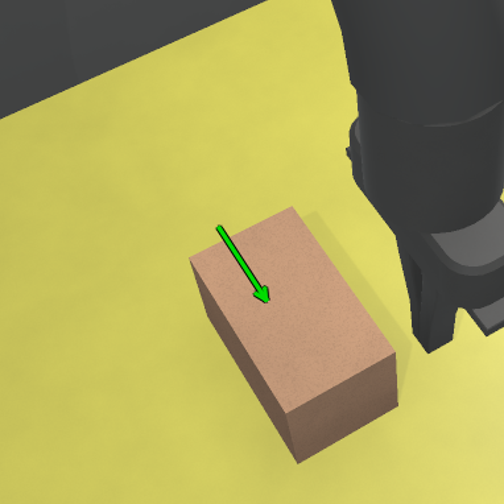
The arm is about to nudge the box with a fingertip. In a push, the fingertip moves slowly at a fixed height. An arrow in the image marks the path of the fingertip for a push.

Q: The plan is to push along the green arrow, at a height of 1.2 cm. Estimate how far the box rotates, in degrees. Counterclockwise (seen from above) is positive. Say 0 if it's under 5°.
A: 0
